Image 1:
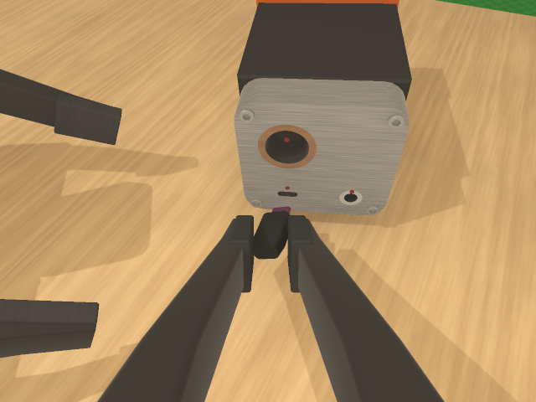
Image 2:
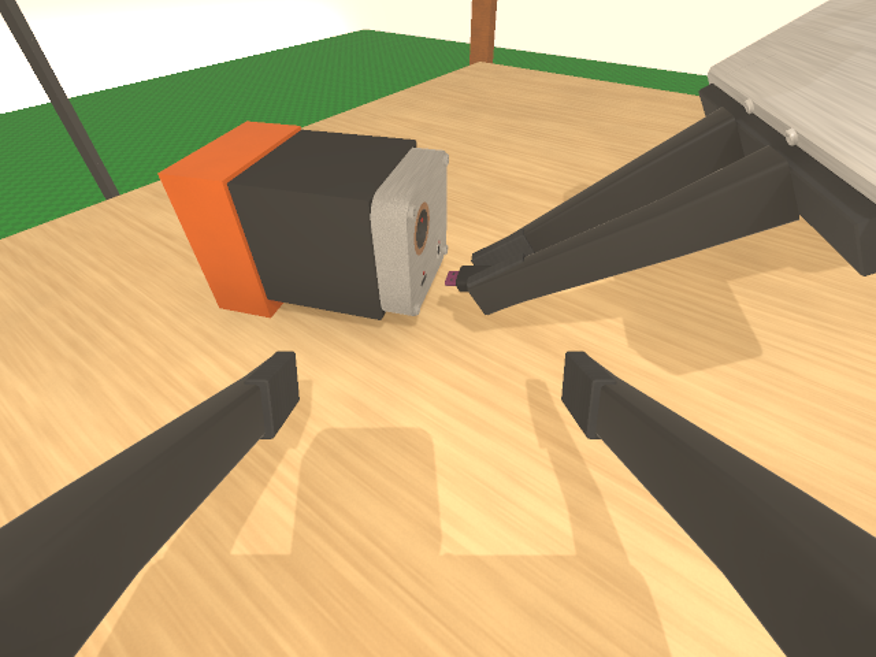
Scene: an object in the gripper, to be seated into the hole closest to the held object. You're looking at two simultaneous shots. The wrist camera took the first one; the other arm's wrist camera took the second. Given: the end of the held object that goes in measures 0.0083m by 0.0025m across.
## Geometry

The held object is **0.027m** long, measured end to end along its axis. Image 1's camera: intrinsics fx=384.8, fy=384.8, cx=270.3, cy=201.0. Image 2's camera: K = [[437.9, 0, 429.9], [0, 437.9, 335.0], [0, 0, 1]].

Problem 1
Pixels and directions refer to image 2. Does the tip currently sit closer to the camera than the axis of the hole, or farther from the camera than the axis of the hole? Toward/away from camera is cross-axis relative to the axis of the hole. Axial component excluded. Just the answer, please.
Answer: Closer
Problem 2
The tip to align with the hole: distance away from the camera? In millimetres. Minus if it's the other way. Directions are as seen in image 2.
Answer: 3.7
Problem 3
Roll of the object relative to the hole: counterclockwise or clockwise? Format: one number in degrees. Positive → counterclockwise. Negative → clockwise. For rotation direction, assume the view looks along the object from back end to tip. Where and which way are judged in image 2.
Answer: 18
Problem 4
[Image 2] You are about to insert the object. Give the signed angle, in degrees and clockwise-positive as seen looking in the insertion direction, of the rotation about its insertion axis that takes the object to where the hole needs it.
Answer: +18°
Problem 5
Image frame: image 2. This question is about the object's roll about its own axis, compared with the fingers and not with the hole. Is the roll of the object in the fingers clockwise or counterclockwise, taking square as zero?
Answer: Counterclockwise
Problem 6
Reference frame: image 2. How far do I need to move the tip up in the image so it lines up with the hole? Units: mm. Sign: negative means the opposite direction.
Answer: -2.7
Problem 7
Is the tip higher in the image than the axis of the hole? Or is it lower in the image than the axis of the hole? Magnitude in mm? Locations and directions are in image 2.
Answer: 2.7 mm higher
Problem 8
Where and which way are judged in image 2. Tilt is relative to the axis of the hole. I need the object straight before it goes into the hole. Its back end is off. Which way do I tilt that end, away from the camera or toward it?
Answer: Away from the camera.
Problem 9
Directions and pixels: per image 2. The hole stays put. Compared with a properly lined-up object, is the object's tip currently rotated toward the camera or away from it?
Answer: The tip is rotated 15° away from the camera.
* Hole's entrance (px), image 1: (287, 194)
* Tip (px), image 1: (281, 209)
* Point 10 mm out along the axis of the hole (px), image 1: (285, 211)
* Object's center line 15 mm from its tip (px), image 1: (273, 231)
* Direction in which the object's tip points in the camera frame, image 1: [0.25, -0.58, 0.78]
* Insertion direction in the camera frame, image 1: [0.11, -0.77, 0.63]
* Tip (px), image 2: (447, 278)
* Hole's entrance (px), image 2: (423, 280)
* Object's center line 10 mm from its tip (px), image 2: (466, 278)
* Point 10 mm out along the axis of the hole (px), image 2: (443, 283)
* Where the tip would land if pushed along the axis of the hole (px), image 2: (422, 274)
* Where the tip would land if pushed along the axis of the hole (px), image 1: (284, 187)
